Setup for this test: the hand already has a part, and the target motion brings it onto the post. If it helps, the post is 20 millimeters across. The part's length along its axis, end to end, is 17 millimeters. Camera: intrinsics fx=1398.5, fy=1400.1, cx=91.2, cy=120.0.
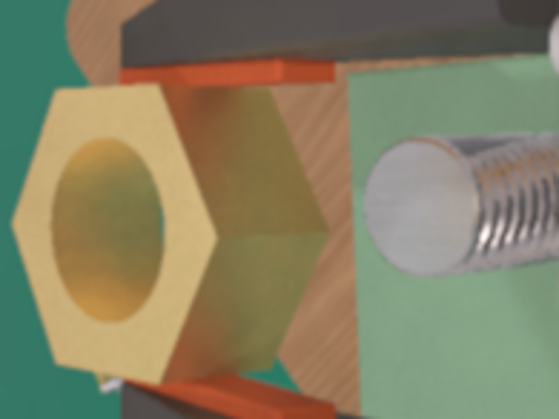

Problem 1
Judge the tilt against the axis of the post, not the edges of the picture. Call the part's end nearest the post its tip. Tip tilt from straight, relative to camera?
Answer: 3° toward the camera.
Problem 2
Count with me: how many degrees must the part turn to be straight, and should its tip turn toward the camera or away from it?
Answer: 3 degrees, away from the camera.
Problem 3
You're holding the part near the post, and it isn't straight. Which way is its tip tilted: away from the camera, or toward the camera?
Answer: toward
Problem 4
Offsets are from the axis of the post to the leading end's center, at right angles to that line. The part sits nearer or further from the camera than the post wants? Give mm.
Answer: Further, 0.7 mm.
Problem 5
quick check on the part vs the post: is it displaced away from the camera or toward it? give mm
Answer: away from the camera, 0.7 mm
